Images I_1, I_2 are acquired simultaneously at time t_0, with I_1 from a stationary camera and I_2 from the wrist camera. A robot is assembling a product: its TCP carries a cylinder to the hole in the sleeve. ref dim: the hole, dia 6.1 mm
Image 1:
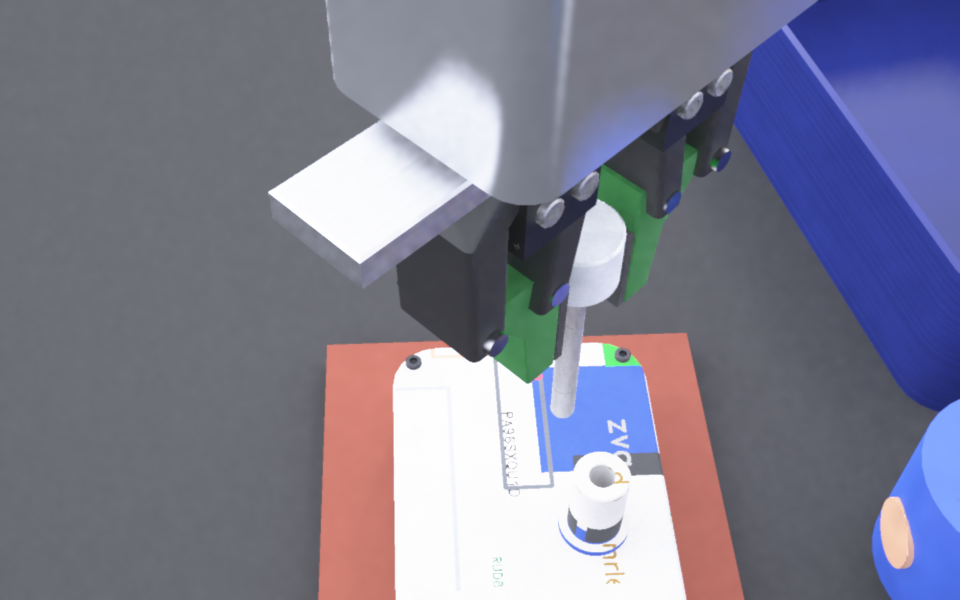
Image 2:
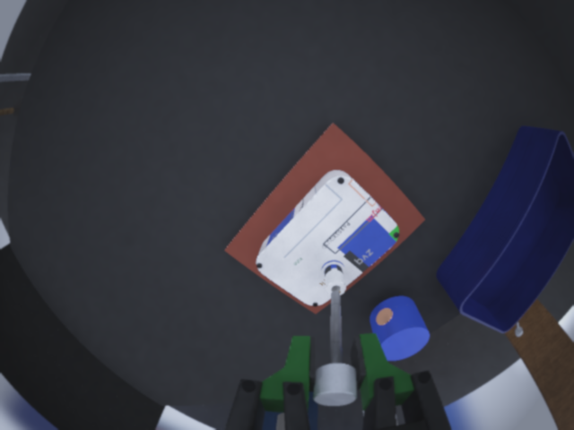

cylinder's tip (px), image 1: [562, 408]
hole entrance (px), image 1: [602, 475]
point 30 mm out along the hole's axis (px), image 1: [616, 399]
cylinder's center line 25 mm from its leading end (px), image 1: [568, 344]
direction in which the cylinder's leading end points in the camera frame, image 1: [0.01, 0.59, 0.81]
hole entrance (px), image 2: [335, 289]
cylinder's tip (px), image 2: [335, 294]
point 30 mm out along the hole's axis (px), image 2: [340, 323]
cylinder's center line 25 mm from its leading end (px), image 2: [336, 328]
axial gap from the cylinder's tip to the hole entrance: 18 mm
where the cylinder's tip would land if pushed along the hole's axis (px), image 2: [332, 275]
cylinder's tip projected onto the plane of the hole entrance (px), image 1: [556, 452]
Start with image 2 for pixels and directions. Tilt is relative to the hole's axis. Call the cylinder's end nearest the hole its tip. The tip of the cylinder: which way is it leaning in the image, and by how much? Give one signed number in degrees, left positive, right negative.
-4°
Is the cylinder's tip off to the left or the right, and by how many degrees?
The right, 4°
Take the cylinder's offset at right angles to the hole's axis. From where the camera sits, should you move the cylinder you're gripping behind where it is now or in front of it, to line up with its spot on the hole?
Behind
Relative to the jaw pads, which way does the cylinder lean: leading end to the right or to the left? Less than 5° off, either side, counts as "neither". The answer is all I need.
neither
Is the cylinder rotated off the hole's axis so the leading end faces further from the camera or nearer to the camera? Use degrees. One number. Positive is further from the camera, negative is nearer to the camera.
-1
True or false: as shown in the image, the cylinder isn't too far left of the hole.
False
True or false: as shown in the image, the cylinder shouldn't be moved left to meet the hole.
True
